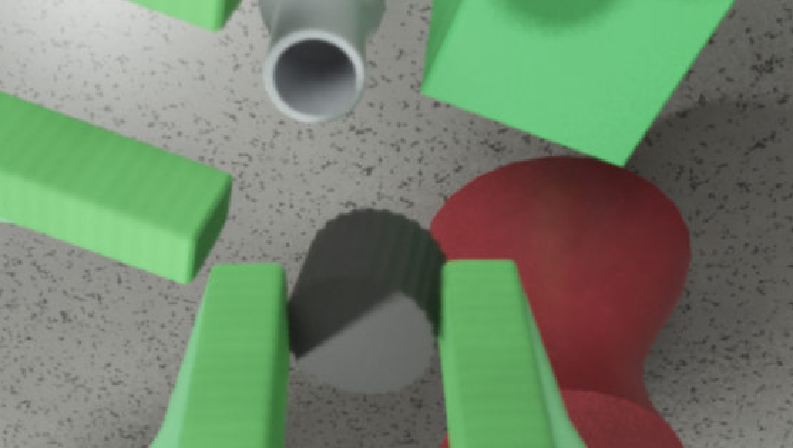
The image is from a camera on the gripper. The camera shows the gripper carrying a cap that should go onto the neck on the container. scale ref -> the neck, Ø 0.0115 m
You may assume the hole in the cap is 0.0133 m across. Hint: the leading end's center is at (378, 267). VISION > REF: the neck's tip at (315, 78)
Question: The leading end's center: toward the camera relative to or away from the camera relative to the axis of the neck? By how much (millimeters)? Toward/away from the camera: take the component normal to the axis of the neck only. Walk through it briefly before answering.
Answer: Leading end at (378, 267), neck at (315, 78)
Gap along the axis ≈ 2.7 mm
Pushed straight on, it lands at (378, 255)
Its miss has a component of 174.7 px away from the camera
Scale that way ≈ 7.35 px/mm
Offset = 174.7 / 7.35 = 23.8 mm
=> away, 23.8 mm

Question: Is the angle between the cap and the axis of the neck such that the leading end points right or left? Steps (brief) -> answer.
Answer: Leading end at (378, 267)
10 mm back along its center line: (363, 318)
If it were straight, that would be at (379, 317)
The difference has a component of 15.5 px left
At about 8.6 px/mm, that's 15.5 / 8.6 = 1.8 mm
Its rear end leans asin(1.8 / 10) = 10° that way, so its leading end points right
=> right

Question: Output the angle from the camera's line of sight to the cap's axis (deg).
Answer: 38 degrees

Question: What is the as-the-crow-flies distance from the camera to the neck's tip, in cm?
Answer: 11.7 cm

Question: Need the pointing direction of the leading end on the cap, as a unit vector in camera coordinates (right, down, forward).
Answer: [0.16, -0.62, 0.77]

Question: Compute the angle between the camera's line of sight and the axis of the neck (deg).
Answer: 25 degrees

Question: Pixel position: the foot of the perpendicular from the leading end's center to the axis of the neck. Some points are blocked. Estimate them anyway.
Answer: (314, 89)
